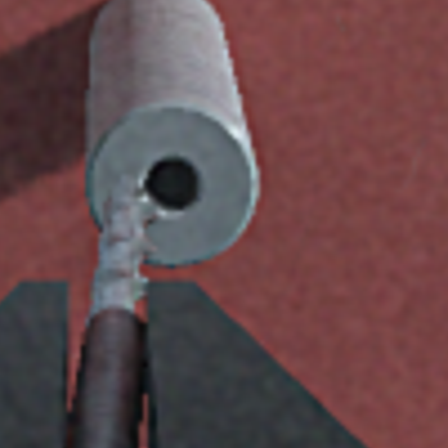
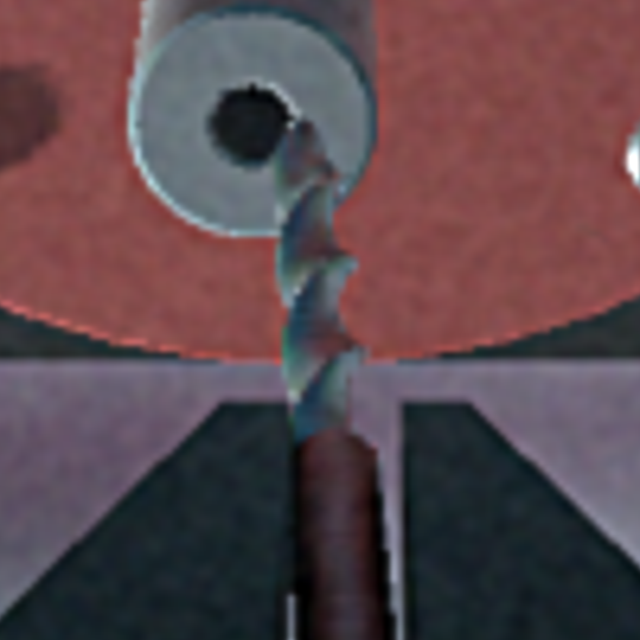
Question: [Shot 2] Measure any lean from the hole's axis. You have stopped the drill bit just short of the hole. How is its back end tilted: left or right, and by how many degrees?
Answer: Right, 2°
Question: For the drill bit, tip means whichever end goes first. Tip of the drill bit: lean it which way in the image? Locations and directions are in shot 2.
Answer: Right
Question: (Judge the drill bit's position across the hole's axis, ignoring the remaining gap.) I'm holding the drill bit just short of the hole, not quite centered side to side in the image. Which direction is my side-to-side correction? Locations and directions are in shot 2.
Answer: Leftward.
